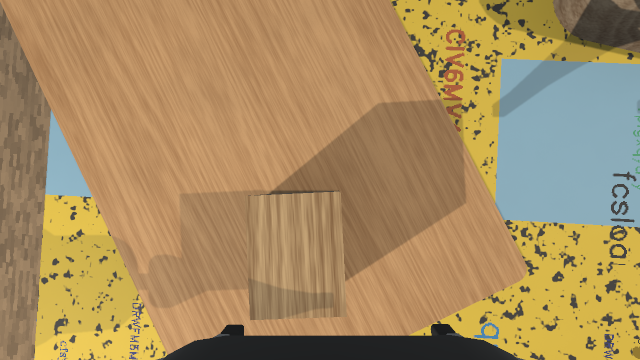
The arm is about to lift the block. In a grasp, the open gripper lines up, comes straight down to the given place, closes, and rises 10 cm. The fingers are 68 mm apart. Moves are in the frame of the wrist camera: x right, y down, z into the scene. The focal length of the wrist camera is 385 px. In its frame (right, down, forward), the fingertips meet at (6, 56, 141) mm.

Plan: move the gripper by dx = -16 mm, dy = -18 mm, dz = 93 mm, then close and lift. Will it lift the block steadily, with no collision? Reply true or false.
true

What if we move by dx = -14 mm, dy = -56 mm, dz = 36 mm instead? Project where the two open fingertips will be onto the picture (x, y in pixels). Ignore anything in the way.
(229, 181) and (376, 178)

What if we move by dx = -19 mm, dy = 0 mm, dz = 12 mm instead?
(203, 321) and (374, 321)

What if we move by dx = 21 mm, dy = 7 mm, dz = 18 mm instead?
(303, 334) and (470, 333)
